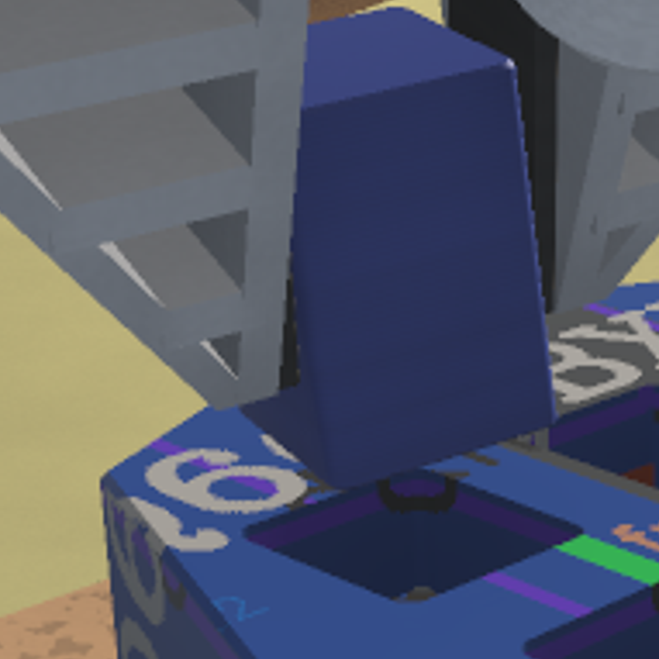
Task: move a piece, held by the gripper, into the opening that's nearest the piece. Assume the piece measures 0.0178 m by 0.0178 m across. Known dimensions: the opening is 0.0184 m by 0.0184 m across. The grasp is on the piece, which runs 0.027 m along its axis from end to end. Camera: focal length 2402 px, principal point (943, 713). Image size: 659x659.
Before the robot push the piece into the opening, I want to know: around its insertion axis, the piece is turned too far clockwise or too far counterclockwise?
Too far clockwise
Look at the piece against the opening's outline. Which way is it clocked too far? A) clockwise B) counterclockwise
A
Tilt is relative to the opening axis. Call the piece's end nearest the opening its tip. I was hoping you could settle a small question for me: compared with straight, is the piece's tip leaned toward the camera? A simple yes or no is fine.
No
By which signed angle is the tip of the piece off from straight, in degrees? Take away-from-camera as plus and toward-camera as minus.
+4.1°
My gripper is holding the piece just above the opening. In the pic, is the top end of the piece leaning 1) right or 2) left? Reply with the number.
2
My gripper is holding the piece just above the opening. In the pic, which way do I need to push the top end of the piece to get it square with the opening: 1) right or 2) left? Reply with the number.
1
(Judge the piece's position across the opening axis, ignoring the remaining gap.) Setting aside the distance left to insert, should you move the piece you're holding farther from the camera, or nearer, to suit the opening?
Nearer
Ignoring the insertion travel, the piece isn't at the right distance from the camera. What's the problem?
It's too far from the camera.
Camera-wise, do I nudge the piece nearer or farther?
nearer
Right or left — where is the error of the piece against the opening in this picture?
Left
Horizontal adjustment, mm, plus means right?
0.8 mm
